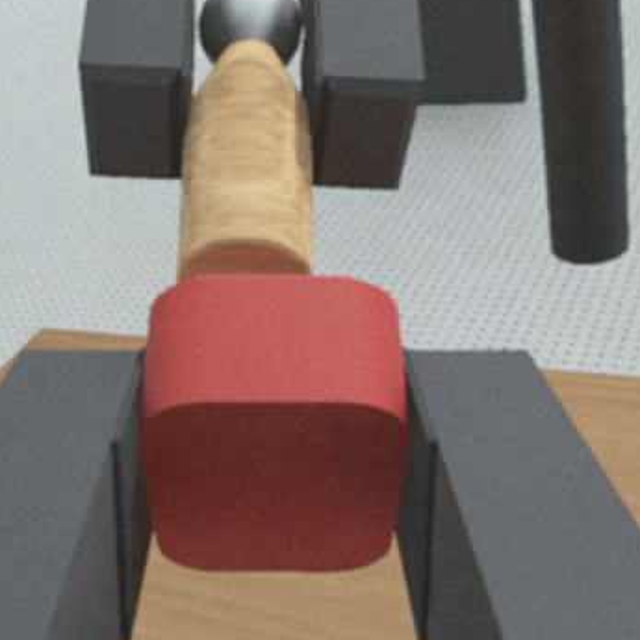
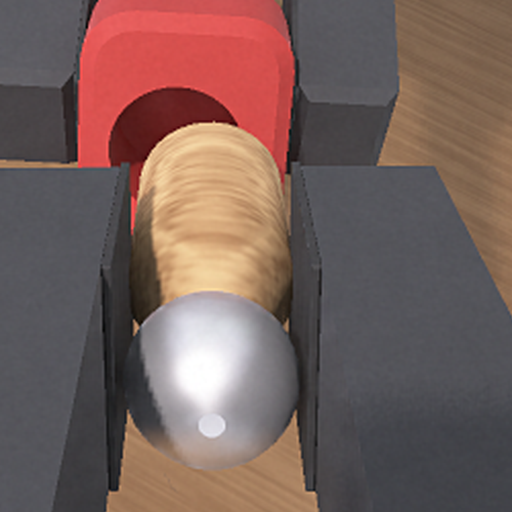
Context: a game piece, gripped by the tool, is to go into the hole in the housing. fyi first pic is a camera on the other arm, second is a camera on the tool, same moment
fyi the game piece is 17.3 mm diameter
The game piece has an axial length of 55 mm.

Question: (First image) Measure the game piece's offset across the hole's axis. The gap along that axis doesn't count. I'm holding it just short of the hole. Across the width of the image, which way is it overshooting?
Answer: To the left.

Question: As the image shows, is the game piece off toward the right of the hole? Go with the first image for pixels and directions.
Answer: No

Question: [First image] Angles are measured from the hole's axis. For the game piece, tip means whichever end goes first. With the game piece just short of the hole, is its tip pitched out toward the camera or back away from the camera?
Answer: Back away from the camera
